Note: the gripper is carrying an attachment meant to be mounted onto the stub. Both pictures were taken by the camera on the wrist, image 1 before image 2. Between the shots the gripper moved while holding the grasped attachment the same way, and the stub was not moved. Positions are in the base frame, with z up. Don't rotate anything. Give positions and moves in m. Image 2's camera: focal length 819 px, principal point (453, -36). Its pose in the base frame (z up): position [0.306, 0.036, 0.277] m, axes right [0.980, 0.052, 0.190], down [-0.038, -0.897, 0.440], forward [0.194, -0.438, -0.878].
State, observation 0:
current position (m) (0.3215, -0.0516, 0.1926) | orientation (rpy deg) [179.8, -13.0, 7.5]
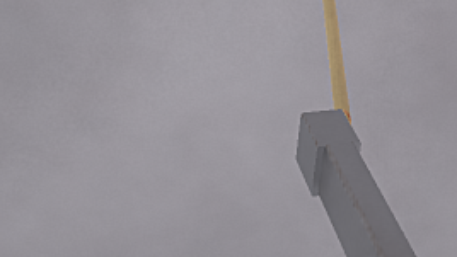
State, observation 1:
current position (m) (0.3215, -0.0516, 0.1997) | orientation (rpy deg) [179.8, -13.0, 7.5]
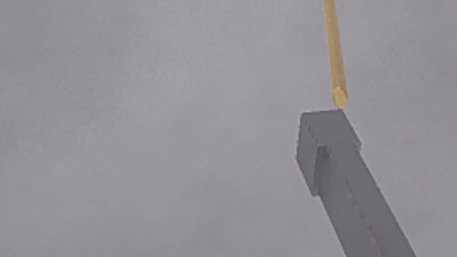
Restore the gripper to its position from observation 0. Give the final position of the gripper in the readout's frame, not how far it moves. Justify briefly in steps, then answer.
Now at (0.3215, -0.0516, 0.1997)
Move by (0.0000, 0.0000, -0.0071)
x: 0.3215 + 0.0000 = 0.3215
y: -0.0516 + 0.0000 = -0.0516
z: 0.1997 - 0.0071 = 0.1926
Final answer: (0.3215, -0.0516, 0.1926)
